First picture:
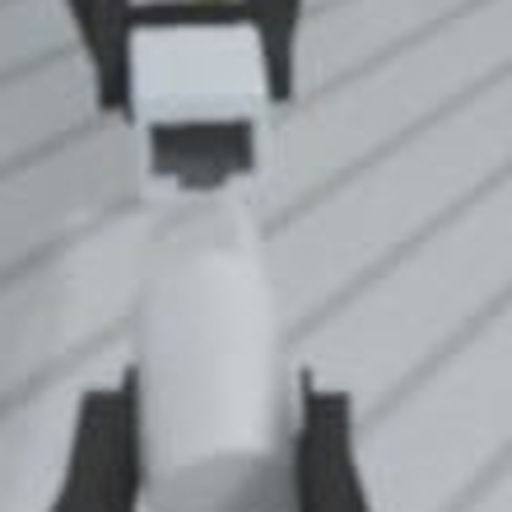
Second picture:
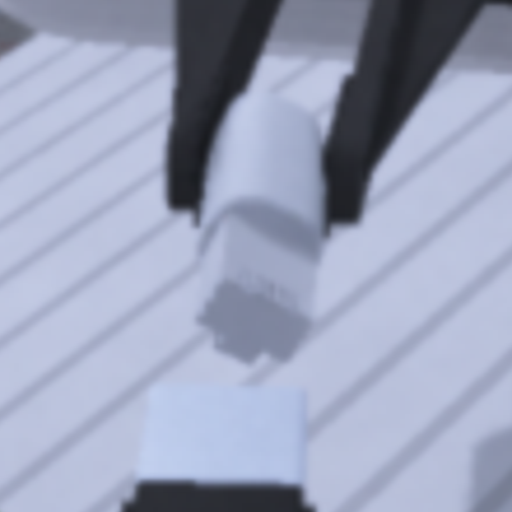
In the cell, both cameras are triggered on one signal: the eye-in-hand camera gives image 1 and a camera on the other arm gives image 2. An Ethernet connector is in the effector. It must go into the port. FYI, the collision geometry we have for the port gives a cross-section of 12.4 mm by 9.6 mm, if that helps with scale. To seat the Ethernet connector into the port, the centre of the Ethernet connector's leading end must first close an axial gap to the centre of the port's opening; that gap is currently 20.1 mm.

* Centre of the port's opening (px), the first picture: [202, 148]
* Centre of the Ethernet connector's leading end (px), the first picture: [197, 227]
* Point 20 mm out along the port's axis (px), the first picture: [212, 241]
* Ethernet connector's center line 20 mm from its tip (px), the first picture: [207, 337]
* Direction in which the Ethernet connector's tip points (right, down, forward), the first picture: [-0.10, -0.65, 0.75]
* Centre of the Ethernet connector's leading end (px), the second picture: [254, 322]
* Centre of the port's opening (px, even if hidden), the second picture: [230, 444]
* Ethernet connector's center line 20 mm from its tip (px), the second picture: [261, 232]
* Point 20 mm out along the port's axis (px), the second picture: [239, 338]
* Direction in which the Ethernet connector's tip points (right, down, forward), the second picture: [-0.02, 0.68, -0.74]
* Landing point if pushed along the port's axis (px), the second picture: [245, 428]
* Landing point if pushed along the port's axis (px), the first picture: [188, 133]
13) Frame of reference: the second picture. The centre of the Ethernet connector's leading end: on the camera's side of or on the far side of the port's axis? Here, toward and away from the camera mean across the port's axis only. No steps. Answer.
Camera's side
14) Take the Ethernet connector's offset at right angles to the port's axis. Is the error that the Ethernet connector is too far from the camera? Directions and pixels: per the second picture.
No
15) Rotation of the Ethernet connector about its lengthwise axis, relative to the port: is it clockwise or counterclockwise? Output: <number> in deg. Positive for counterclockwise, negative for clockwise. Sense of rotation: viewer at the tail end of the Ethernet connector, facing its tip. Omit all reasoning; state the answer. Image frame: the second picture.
27
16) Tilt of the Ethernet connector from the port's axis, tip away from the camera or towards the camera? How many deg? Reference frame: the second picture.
0°
